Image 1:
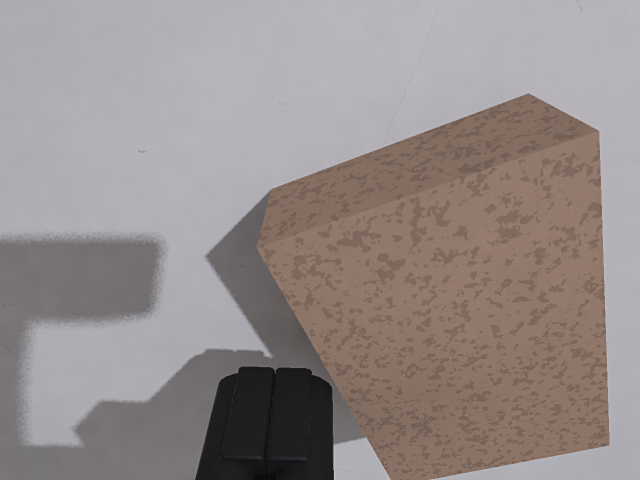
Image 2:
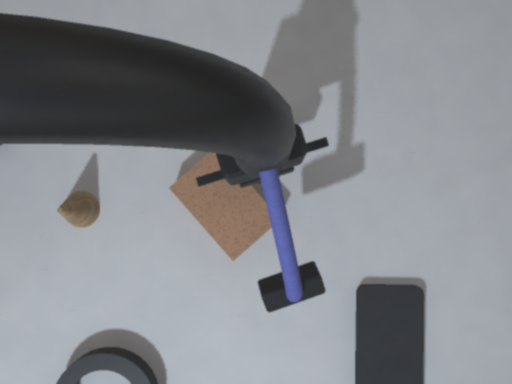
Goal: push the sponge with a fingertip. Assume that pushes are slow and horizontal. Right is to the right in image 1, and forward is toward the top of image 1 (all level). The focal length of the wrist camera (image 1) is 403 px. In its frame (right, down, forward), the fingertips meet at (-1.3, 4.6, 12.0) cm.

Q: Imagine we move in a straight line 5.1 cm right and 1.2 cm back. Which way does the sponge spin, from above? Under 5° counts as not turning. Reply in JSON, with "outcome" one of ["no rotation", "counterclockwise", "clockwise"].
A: {"outcome": "counterclockwise"}
